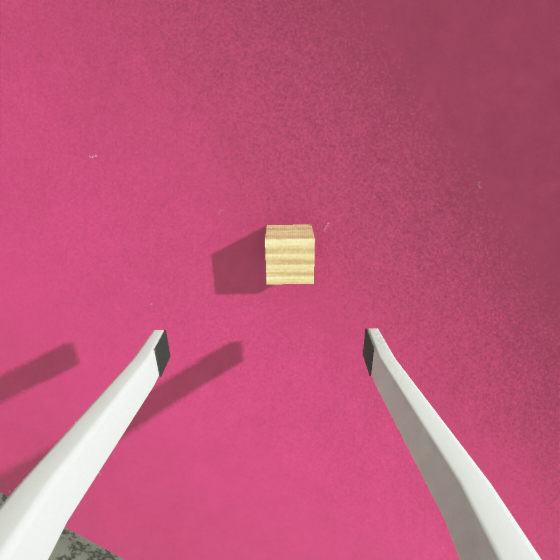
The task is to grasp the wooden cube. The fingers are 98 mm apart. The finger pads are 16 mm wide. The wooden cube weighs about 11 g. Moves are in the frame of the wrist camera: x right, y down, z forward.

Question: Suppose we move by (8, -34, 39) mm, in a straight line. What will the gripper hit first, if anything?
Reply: Nothing

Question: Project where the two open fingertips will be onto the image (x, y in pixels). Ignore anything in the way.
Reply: (201, 276) and (362, 274)

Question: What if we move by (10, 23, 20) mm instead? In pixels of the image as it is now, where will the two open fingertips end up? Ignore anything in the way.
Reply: (198, 379) and (374, 378)

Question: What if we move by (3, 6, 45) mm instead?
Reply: (195, 341) and (352, 339)

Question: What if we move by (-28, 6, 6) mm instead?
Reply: (117, 351) and (306, 350)
